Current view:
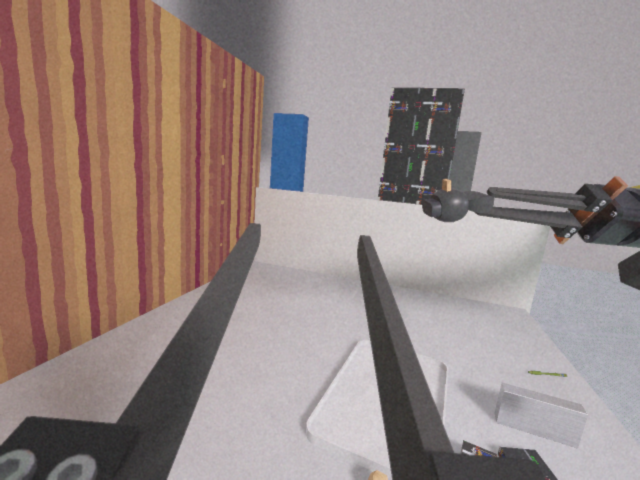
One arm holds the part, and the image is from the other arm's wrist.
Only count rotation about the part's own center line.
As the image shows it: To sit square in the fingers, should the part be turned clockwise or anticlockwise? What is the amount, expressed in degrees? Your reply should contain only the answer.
clockwise, 29.8 degrees
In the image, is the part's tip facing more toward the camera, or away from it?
toward
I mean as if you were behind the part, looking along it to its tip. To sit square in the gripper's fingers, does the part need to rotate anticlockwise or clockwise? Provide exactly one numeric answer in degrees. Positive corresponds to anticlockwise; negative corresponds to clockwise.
29.8
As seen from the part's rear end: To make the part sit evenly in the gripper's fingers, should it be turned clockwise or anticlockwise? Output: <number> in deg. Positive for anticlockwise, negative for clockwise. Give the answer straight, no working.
29.8
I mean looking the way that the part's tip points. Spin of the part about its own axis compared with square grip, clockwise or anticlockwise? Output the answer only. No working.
clockwise
